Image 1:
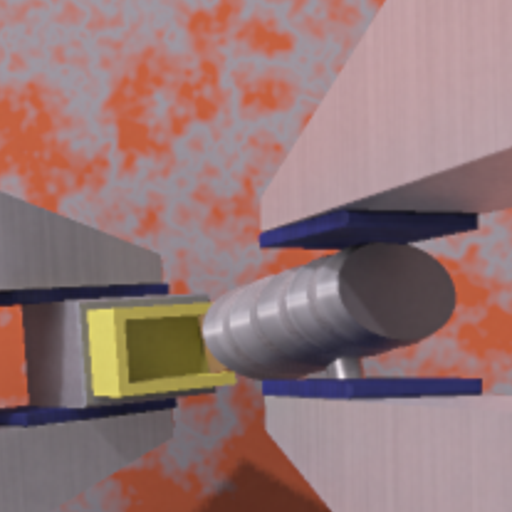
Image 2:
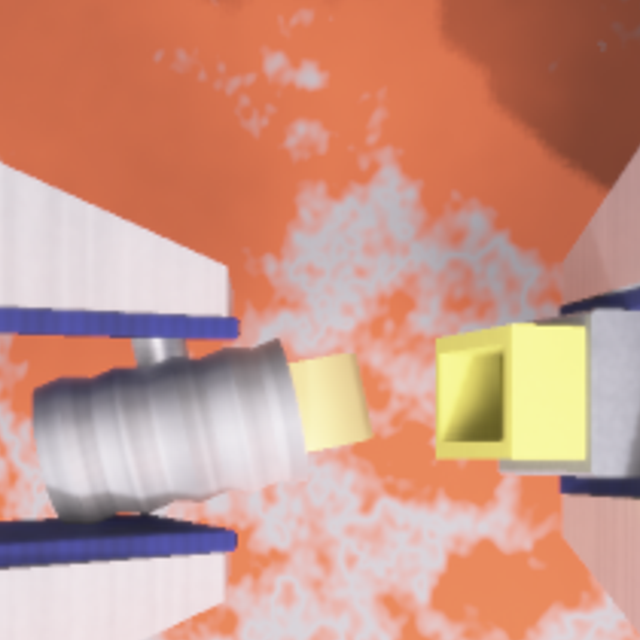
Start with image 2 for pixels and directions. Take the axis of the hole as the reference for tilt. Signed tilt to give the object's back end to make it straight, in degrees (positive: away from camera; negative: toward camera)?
-12°

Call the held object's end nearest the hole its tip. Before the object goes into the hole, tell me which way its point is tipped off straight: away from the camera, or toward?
Toward

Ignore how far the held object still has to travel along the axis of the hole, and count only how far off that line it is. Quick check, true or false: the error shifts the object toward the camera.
False

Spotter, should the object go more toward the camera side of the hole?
Yes

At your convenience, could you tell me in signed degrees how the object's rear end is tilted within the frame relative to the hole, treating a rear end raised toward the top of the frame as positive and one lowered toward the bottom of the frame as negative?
-12°

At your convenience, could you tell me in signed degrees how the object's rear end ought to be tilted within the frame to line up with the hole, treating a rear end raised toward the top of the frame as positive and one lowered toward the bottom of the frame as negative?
+12°
